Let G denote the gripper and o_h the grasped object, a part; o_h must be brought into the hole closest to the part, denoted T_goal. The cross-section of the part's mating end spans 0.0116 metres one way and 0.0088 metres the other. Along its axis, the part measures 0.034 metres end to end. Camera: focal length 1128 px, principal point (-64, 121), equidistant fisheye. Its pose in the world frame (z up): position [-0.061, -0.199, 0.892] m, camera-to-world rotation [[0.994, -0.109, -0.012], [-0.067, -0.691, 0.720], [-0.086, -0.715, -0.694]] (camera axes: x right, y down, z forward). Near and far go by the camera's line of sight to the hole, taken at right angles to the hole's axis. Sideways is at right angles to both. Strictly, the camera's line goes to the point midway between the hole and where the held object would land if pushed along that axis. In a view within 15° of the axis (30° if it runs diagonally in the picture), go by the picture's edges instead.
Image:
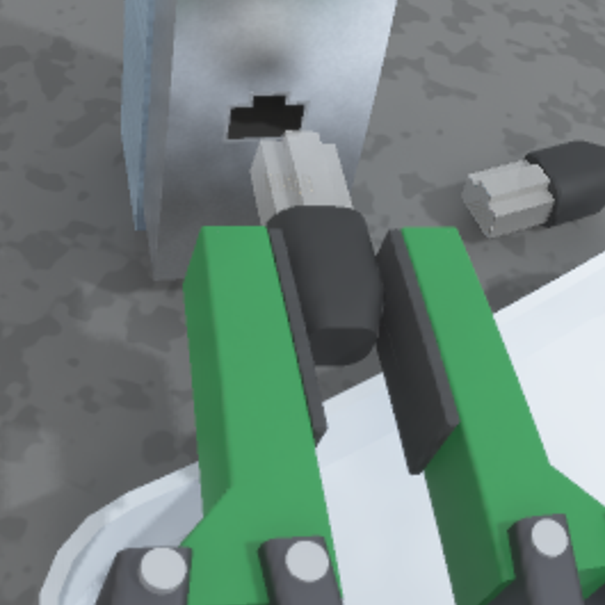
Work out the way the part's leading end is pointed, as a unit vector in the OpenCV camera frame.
[0.04, -0.69, 0.72]
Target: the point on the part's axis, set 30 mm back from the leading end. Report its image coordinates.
(330, 321)
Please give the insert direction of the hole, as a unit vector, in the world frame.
[0.08, 1.00, 0.00]
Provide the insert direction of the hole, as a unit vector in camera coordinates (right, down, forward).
[0.01, -0.70, 0.72]
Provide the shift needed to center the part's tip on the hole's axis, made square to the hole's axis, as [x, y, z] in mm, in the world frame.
[-1.7, 0.1, -2.5]
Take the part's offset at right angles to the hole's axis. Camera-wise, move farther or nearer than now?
Farther
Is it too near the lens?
Yes
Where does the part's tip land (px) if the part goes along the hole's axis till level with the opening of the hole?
(278, 109)
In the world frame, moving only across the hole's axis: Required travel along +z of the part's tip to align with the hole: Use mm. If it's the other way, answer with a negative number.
-2.5
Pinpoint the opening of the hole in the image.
(265, 121)
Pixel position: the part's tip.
(291, 156)
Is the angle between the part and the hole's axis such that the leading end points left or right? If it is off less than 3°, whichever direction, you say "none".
none
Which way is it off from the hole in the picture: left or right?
Right
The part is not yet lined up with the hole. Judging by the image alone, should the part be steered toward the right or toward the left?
Toward the left
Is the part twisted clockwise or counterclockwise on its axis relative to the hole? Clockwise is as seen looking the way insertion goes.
clockwise
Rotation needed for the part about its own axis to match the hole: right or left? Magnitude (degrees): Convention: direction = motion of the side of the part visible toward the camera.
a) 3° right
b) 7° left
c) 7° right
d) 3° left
b
